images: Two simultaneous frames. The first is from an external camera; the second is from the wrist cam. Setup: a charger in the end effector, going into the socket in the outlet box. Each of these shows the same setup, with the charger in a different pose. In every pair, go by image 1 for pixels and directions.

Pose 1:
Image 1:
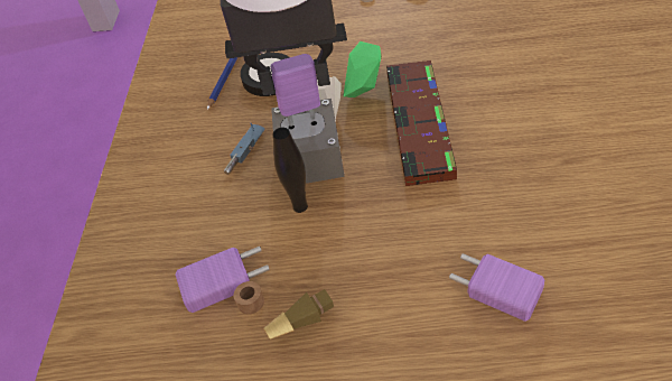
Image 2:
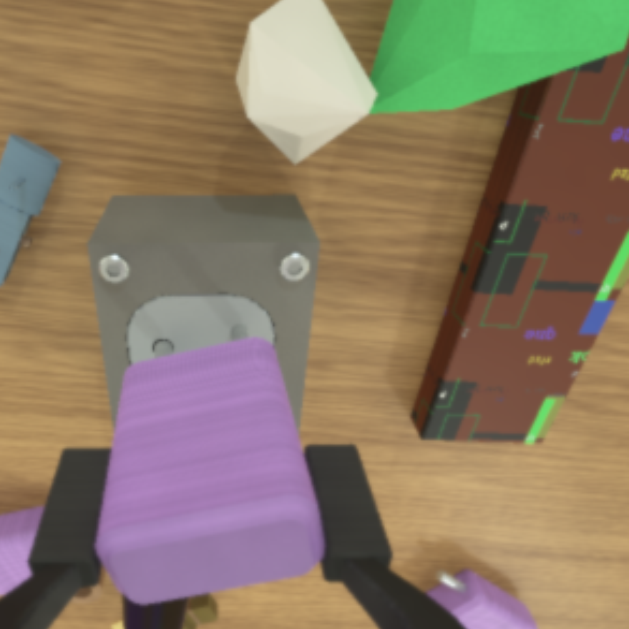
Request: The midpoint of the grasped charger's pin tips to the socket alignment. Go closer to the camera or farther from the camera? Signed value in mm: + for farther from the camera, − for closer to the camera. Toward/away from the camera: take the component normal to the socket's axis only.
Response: -3.3
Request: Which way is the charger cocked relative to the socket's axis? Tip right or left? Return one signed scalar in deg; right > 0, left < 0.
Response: -2
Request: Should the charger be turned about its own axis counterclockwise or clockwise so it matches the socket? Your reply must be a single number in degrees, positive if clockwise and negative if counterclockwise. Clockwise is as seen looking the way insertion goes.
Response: 13
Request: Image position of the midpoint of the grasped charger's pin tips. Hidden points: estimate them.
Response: (302, 121)
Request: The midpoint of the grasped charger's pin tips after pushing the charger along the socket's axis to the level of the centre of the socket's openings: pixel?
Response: (302, 122)
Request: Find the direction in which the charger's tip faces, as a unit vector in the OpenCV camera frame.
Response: [0.01, 0.70, 0.72]

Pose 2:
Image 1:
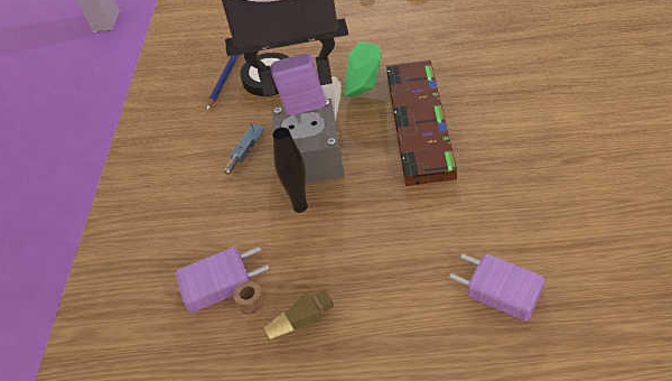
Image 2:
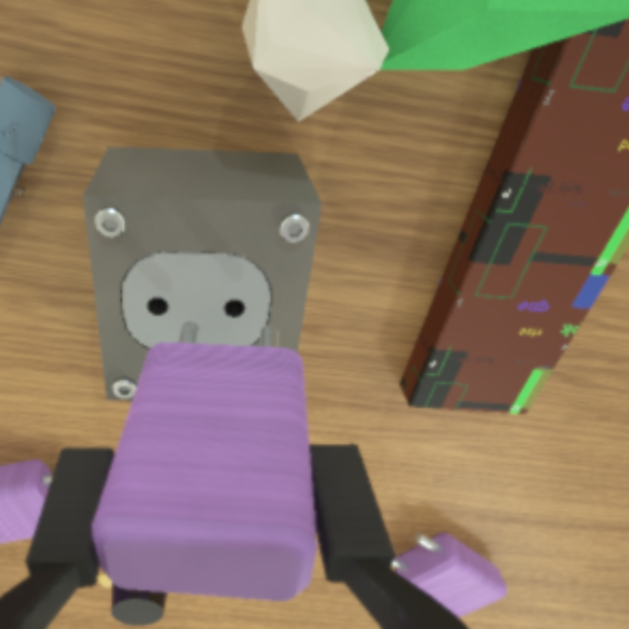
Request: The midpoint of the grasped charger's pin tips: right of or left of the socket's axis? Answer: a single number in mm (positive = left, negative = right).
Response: -8.1
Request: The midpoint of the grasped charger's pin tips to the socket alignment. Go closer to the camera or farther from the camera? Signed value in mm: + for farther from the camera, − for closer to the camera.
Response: 2.6
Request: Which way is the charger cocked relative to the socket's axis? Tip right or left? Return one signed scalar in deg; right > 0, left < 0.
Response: 6
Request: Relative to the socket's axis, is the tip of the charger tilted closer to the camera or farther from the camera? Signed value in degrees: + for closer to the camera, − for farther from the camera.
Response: 0
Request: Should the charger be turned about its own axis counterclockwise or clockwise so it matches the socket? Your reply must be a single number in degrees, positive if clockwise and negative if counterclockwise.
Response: 2
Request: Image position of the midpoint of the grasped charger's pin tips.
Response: (311, 119)
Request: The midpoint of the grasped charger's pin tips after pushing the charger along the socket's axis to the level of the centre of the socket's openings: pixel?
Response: (312, 125)
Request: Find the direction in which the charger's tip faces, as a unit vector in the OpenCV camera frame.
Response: [0.14, 0.67, 0.73]

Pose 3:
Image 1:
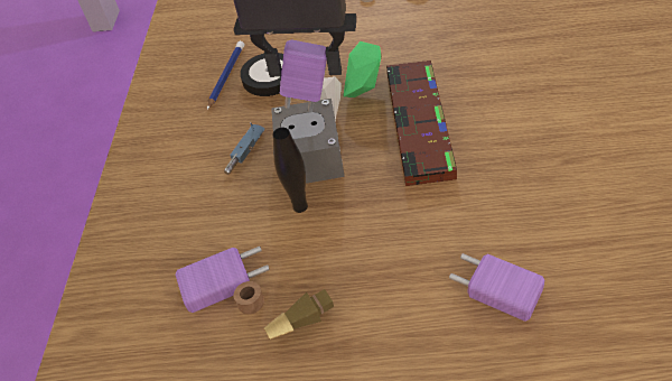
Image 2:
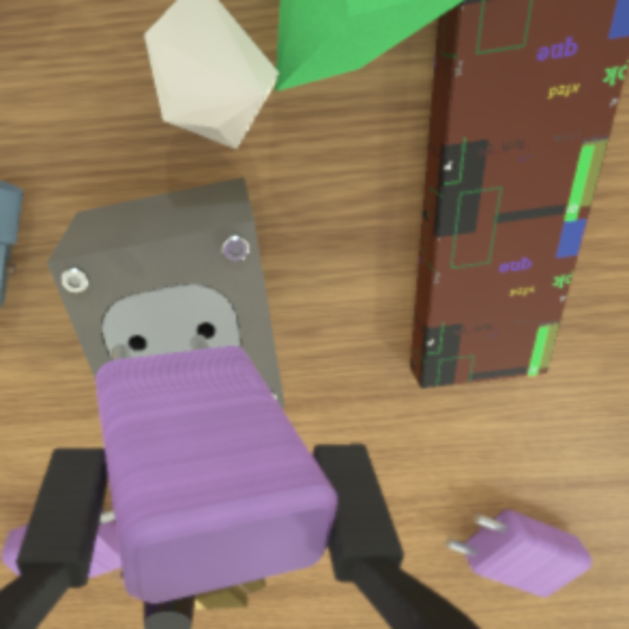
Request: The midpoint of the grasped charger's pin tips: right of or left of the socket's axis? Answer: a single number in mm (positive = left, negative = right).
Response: 0.4
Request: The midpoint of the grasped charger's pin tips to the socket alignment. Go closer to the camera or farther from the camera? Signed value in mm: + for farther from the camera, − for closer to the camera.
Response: -5.9
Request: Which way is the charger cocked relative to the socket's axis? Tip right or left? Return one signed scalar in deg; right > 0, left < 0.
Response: -15
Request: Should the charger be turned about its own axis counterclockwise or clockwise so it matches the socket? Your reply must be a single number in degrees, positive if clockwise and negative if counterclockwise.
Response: -13
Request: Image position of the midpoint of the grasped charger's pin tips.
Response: (298, 109)
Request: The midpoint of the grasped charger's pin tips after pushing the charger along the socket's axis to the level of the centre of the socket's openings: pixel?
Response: (301, 120)
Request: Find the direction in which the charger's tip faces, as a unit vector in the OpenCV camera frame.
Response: [-0.21, 0.71, 0.67]

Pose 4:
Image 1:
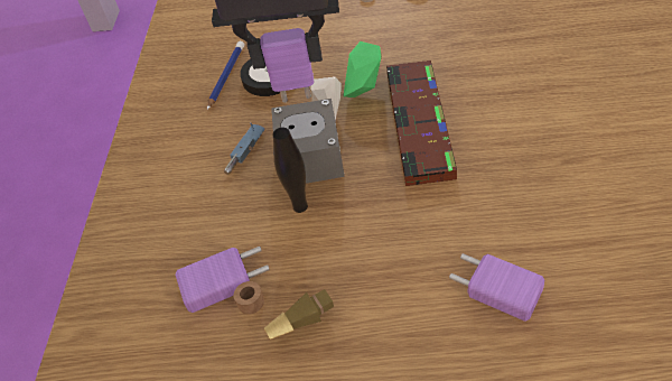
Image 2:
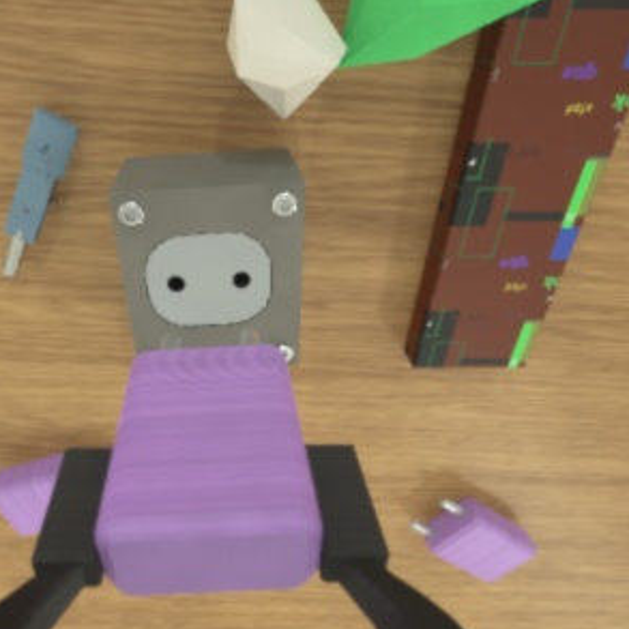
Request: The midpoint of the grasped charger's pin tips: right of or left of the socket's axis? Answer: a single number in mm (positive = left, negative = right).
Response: -0.1
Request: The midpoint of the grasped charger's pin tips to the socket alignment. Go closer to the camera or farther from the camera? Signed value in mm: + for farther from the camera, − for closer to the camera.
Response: 0.2
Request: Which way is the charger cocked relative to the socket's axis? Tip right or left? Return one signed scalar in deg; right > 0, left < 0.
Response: 0
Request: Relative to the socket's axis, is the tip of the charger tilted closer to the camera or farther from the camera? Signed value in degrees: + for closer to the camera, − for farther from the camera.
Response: 0
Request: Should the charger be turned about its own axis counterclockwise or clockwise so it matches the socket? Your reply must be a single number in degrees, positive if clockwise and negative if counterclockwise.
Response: 0
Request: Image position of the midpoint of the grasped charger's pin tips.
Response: (296, 99)
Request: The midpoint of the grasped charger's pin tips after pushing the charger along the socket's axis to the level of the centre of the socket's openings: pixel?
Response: (302, 125)
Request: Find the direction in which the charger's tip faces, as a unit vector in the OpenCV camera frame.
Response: [0.05, 0.70, 0.72]
